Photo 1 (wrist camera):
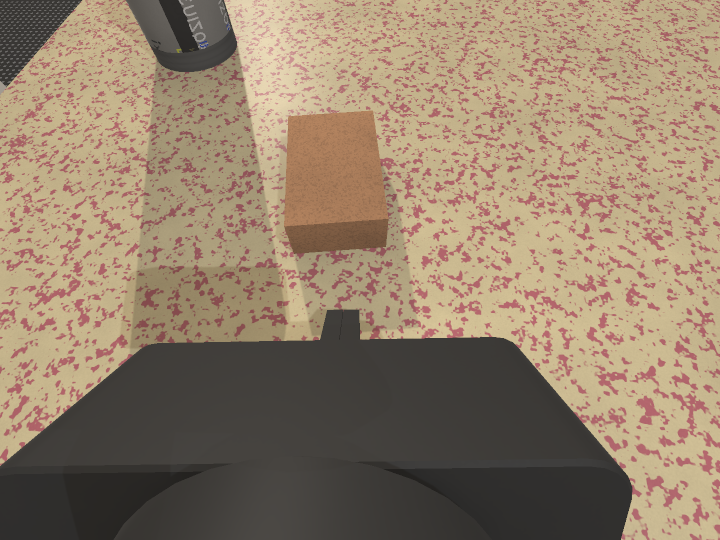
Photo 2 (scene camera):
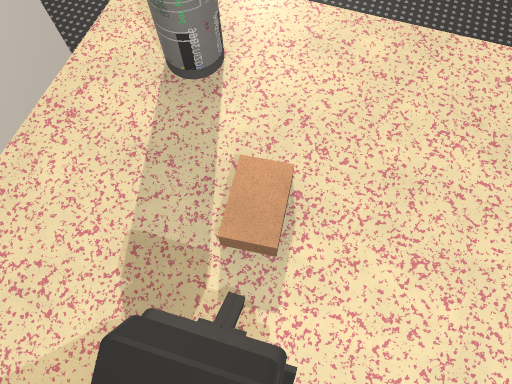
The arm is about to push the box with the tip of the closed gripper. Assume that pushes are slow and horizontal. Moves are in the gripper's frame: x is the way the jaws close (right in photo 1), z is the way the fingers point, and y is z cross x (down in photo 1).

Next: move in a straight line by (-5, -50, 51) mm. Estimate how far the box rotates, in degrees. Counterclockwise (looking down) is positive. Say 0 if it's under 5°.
0
